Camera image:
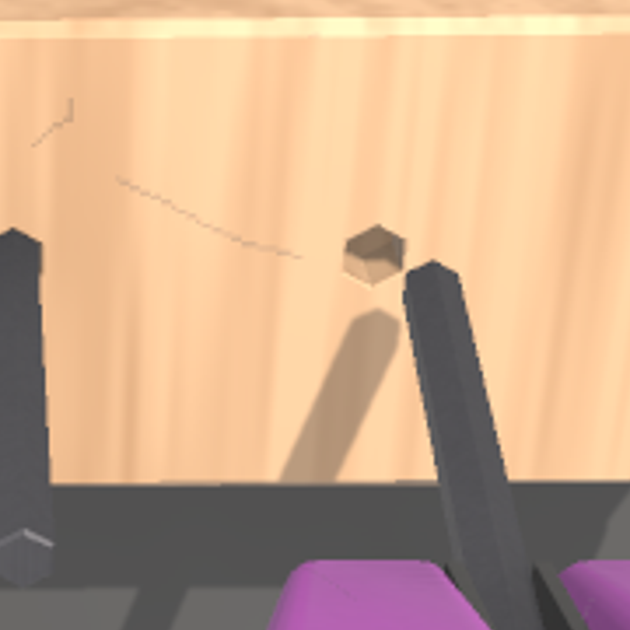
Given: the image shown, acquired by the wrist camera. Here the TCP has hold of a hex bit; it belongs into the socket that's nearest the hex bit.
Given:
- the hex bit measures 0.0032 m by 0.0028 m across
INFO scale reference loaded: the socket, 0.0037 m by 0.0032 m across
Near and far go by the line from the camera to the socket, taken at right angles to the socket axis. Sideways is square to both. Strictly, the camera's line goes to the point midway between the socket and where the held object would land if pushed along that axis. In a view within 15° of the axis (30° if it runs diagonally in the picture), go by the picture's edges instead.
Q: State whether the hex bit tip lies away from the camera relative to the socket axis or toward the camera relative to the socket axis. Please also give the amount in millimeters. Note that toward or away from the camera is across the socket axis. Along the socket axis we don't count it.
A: 0.2 mm toward

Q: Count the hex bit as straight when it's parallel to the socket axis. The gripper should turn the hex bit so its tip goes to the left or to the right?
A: So the tip goes to the left.

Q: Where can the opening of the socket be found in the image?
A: (374, 257)

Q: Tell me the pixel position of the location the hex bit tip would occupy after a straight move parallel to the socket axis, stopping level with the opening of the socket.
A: (414, 239)

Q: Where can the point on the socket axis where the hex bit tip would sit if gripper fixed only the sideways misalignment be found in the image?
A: (388, 303)

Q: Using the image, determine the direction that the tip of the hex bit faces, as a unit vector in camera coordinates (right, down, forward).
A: [0.05, -0.57, 0.82]

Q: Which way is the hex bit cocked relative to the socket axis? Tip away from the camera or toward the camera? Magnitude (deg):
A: 0°
